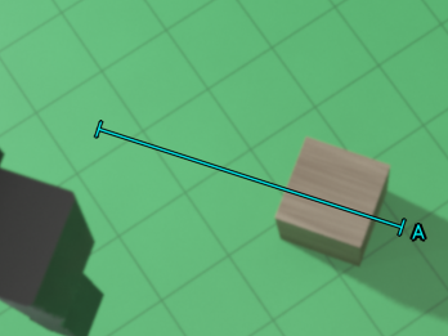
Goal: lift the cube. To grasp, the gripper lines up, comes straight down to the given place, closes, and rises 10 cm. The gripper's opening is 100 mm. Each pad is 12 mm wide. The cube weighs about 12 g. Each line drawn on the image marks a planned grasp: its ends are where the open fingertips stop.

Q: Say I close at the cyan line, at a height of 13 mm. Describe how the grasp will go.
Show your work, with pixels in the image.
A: Open fingertips: (98, 129) and (401, 227)
Way in: clear.
The fingers overlap it by 14 mm from their tips.
Width at the pads: 26 mm
Once gripped, the pads press on it head-on.
Weight: about 12 g
Center of mass: (333, 203), 1 mm horizontally from the middle of where it's gripped
The pads can hold that.
Answer: It's held firmly, and lifts cleanly.
